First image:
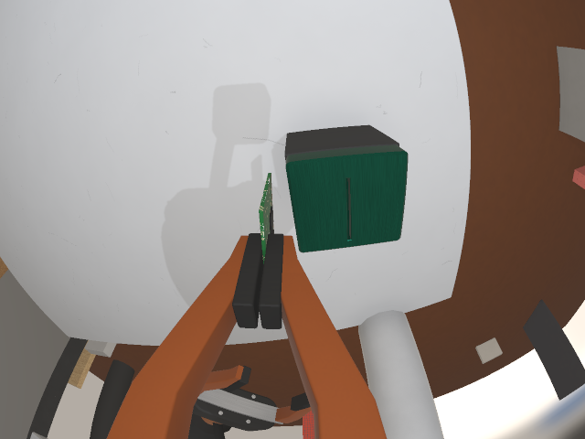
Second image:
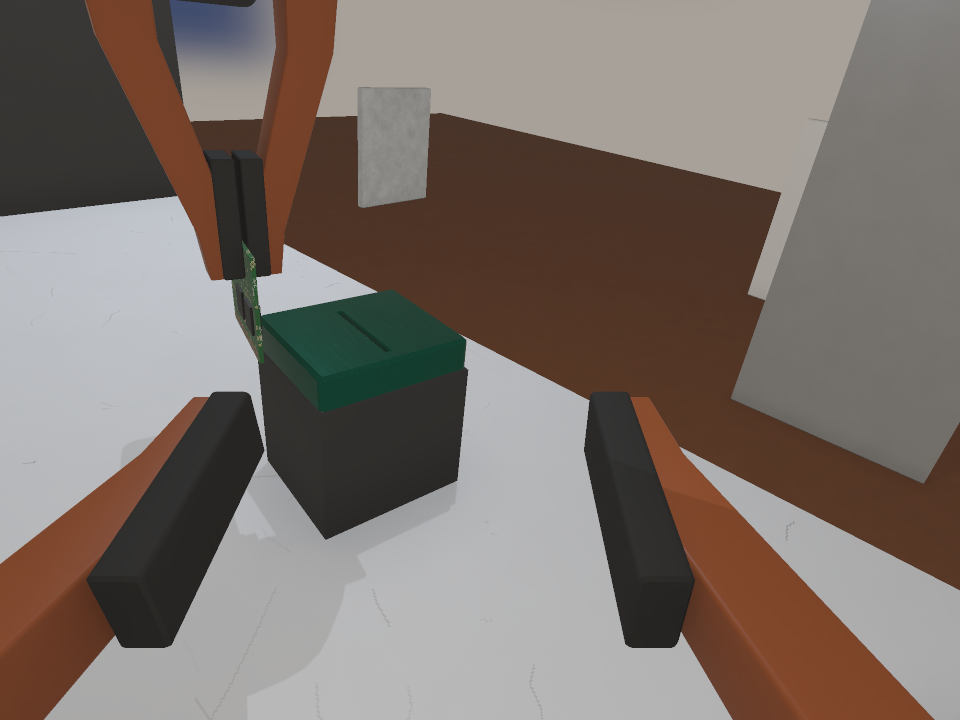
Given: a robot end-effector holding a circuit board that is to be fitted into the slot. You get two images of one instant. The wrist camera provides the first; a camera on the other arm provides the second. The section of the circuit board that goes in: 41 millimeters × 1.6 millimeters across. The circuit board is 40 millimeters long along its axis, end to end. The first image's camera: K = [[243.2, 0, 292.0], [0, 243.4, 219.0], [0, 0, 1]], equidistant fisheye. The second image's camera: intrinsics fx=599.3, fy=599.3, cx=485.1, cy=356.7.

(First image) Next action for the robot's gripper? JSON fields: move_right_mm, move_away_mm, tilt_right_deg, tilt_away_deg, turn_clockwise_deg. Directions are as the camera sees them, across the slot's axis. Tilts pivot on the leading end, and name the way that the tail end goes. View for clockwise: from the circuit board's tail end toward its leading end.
{"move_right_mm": 43.6, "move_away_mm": 10.8, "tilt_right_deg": 0, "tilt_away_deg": 0, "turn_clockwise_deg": -8}
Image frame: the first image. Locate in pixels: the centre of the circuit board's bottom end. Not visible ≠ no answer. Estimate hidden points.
(271, 207)
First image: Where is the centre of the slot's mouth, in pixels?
(349, 211)
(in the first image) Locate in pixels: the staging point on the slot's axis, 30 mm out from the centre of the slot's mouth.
(361, 242)
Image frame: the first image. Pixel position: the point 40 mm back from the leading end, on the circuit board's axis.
(264, 253)
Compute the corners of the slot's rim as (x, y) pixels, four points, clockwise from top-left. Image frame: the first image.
(346, 178), (349, 178), (351, 239), (348, 240)
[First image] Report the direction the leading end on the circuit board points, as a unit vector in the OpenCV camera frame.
[0.00, -0.52, 0.85]
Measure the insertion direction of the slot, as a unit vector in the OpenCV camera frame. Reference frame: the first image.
[0.00, -0.52, 0.85]
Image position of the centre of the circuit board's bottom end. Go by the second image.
(249, 339)
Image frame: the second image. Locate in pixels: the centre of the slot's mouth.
(362, 330)
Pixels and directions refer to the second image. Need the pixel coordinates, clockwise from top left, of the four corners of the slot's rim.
(337, 311), (341, 311), (390, 350), (385, 351)
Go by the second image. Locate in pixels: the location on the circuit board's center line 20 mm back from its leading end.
(244, 291)
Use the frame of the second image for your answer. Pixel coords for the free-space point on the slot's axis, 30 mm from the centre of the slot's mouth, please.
(362, 262)
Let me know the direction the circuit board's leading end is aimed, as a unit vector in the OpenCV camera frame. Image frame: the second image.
[-0.10, 0.87, 0.48]
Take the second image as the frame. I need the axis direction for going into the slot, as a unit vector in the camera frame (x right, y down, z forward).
[-0.10, 0.87, 0.48]
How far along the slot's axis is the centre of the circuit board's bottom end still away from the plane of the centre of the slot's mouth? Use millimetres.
2.0 mm
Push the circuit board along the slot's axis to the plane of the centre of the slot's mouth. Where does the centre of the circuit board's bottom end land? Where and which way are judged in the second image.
(249, 343)
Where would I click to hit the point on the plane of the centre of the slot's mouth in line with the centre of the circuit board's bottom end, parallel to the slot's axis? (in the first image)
(271, 205)
